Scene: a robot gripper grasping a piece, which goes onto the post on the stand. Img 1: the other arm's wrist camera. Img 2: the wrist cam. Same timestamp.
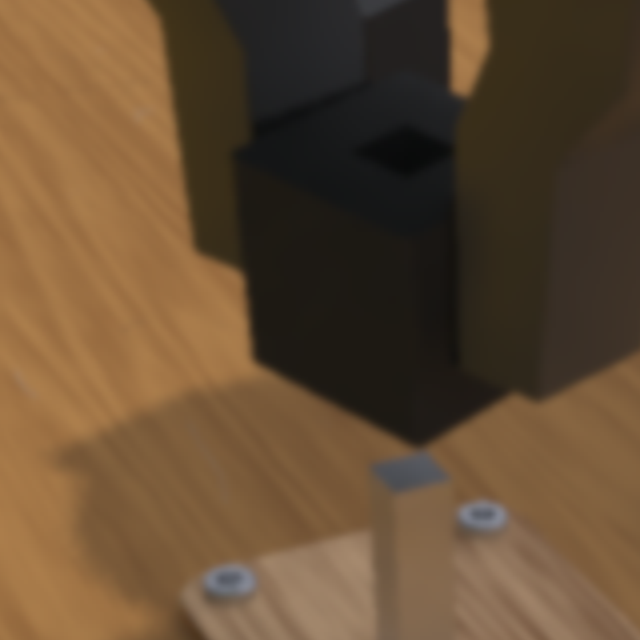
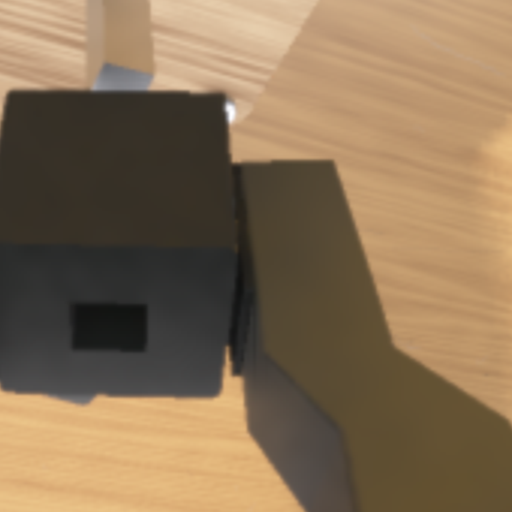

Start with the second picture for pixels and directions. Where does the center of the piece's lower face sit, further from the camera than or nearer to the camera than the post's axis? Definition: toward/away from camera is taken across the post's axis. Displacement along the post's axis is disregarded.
further
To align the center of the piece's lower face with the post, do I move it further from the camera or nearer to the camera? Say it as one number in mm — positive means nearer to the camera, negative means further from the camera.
1
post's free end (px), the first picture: (410, 472)
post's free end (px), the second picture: (120, 87)
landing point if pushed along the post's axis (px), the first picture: (420, 472)
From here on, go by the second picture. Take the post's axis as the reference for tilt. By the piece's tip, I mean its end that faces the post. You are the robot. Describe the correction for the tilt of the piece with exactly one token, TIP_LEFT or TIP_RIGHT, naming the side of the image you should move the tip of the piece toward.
TIP_LEFT
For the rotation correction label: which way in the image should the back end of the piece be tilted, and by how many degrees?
Right, 3°
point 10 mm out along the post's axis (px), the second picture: (122, 149)
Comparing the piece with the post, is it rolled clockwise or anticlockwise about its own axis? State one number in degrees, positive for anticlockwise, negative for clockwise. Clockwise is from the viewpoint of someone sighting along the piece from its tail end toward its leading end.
21
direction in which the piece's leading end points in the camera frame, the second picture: [0.05, -0.68, 0.73]
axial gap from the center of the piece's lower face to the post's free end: 12 mm
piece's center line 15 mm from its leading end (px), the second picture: (111, 274)
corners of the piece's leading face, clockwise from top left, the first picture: (246, 362), (414, 271), (584, 353), (418, 454)
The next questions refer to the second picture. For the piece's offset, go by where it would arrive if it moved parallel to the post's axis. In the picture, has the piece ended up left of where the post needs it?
Yes
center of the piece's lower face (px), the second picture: (116, 170)
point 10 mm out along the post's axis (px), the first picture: (406, 381)
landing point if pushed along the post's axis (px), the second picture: (114, 92)
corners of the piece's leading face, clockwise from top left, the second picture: (4, 86), (227, 89), (215, 244), (20, 240)
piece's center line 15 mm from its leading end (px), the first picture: (409, 217)
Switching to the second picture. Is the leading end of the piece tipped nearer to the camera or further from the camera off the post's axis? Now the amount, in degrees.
4° further
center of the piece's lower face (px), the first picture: (416, 358)
